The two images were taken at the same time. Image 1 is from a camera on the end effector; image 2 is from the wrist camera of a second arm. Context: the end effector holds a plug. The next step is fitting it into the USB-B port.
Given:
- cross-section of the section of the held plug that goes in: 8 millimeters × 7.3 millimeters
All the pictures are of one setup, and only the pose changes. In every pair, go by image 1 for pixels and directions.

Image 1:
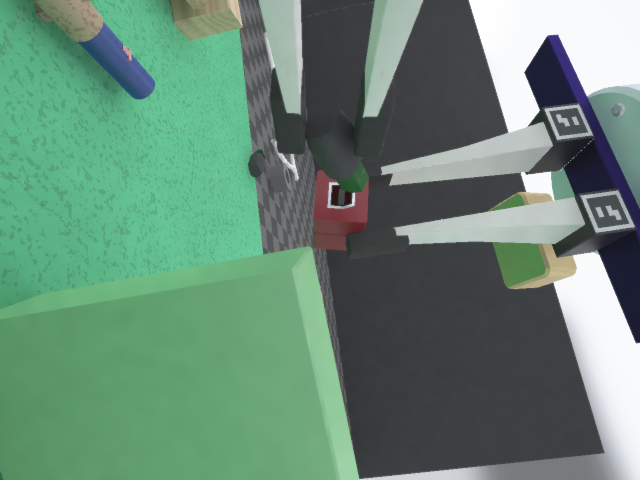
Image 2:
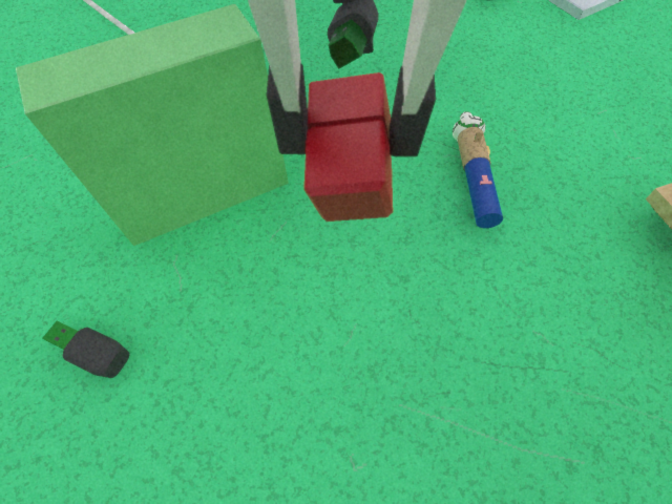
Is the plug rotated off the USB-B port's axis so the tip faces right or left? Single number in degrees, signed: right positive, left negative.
23.7

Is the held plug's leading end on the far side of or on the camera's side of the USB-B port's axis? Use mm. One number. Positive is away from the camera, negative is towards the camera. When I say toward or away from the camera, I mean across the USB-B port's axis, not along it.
-1

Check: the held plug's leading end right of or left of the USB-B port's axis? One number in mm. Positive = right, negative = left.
4

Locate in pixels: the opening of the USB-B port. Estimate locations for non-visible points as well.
(341, 195)

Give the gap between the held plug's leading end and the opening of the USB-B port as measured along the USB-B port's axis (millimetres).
14

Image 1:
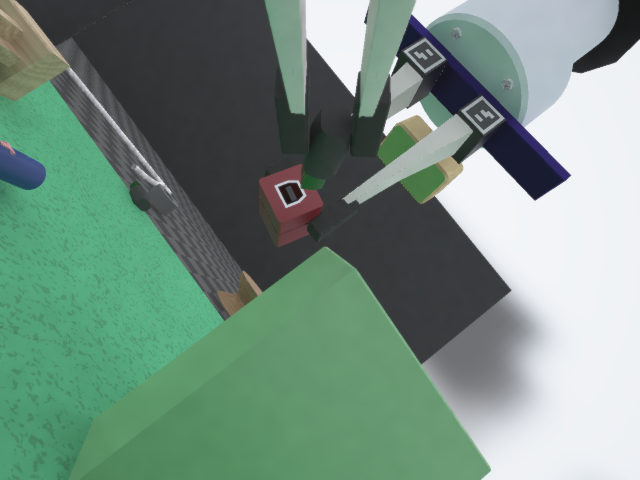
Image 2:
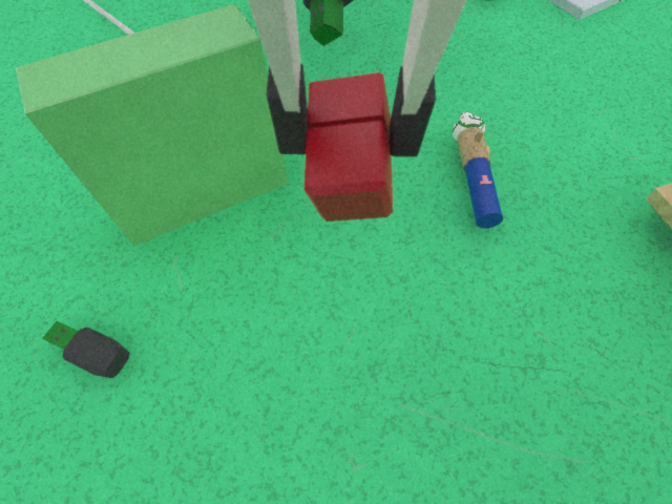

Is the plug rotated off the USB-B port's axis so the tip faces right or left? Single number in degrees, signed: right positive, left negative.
-5.0

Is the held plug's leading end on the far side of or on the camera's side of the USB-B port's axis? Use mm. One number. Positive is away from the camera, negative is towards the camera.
-5

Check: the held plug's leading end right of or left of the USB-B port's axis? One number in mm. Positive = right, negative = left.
6

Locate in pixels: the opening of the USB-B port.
(291, 192)

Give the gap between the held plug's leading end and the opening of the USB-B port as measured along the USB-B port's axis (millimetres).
24

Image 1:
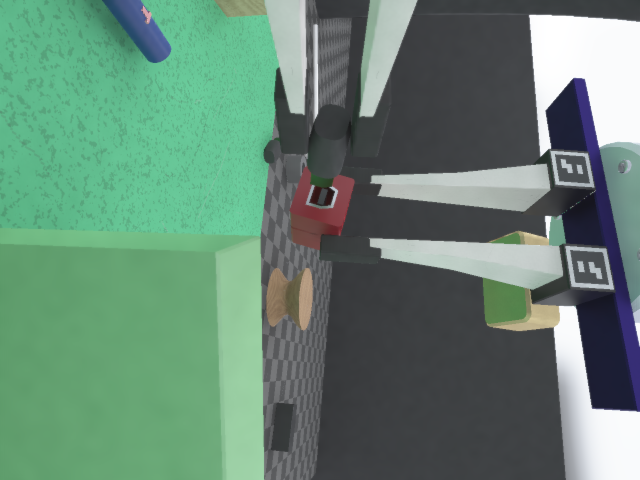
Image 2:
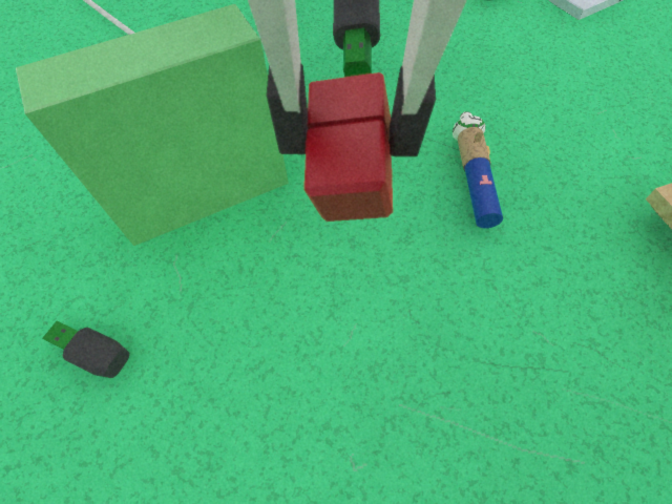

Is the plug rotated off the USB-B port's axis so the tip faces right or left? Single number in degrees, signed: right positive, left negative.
-1.7

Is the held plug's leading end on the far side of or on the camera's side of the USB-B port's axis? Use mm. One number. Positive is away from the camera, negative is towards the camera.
1

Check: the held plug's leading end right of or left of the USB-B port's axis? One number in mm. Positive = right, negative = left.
0

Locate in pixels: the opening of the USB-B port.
(322, 195)

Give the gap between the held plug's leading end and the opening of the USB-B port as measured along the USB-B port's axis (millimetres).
11

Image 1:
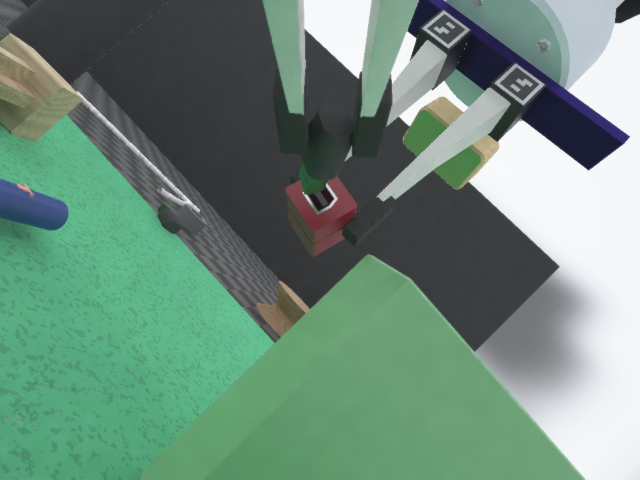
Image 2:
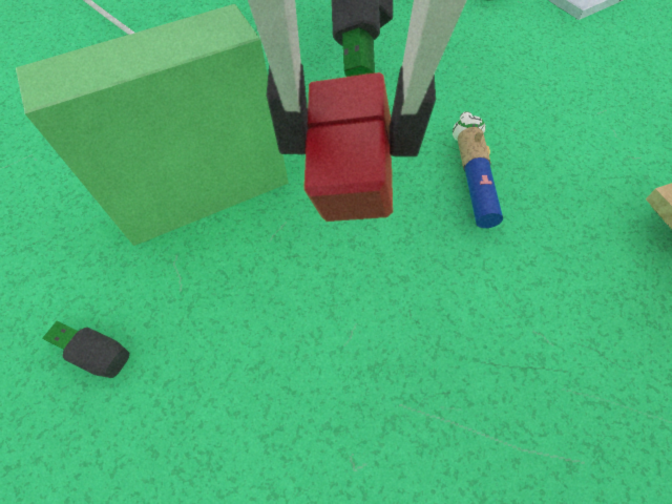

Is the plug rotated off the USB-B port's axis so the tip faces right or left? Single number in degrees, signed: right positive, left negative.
-11.3

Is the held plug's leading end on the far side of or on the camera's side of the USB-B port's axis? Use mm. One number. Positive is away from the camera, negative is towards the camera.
-1

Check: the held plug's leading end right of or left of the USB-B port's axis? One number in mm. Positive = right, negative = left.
-4

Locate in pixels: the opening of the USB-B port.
(321, 197)

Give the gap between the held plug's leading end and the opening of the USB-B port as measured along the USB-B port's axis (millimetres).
12
